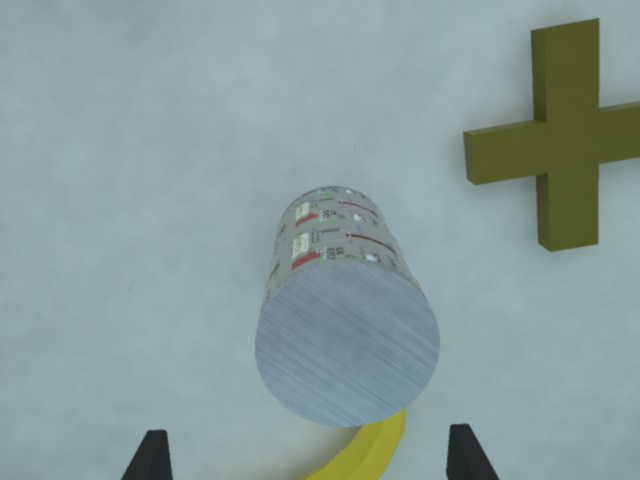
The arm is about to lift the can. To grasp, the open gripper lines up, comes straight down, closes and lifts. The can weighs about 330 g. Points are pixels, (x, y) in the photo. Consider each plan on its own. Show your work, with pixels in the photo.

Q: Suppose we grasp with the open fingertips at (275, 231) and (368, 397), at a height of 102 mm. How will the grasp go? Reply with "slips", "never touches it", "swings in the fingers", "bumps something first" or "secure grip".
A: Way in: clear.
The fingers overlap it by 20 mm from their tips.
Width at the pads: 65 mm
Once gripped, the pads press on it head-on.
Weight: about 330 g
Center of mass: (338, 282), 6 mm horizontally from the middle of where it's gripped
The pads can hold that.
Answer: secure grip

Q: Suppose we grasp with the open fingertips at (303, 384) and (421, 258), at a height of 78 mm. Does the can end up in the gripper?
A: Way in: clear.
The fingers overlap it by 44 mm from their tips.
Width at the pads: 63 mm
Once gripped, the pads press on it about 15° from head-on.
Weight: about 330 g
Center of mass: (338, 282), 16 mm horizontally from the middle of where it's gripped
The pads can hold that.
Answer: Yes.

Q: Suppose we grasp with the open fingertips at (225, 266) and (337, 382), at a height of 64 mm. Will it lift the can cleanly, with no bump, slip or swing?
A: Way in: clear.
The fingers overlap it by 58 mm from their tips.
They meet a corner or a slope.
That's too steep for friction to hold.
Answer: No

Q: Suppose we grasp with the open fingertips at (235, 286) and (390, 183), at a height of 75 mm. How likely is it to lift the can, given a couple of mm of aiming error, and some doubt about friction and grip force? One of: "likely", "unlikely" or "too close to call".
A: Way in: clear.
The fingers overlap it by 47 mm from their tips.
They meet a corner or a slope.
That's too steep for friction to hold.
Answer: unlikely

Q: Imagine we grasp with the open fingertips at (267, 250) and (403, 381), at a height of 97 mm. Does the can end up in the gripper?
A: Way in: clear.
The fingers overlap it by 25 mm from their tips.
Width at the pads: 65 mm
Once gripped, the pads press on it head-on.
Weight: about 330 g
Center of mass: (338, 282), 2 mm horizontally from the middle of where it's gripped
The pads can hold that.
Answer: Yes.

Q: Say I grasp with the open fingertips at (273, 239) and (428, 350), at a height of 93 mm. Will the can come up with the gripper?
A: Way in: clear.
The fingers overlap it by 29 mm from their tips.
Width at the pads: 65 mm
Once gripped, the pads press on it about 5° from head-on.
Weight: about 330 g
Center of mass: (338, 282), 8 mm horizontally from the middle of where it's gripped
The pads can hold that.
Answer: Yes.

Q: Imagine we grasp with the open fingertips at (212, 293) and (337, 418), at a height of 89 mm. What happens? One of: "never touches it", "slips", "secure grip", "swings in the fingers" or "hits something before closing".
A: Way in: clear.
The fingers overlap it by 33 mm from their tips.
They meet a corner or a slope.
That's too steep for friction to hold.
Answer: slips

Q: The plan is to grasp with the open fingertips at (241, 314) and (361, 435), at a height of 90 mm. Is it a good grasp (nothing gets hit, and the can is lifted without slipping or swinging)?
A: Way in: clear.
The fingers overlap it by 32 mm from their tips.
They meet a corner or a slope.
That's too steep for friction to hold.
Answer: No.
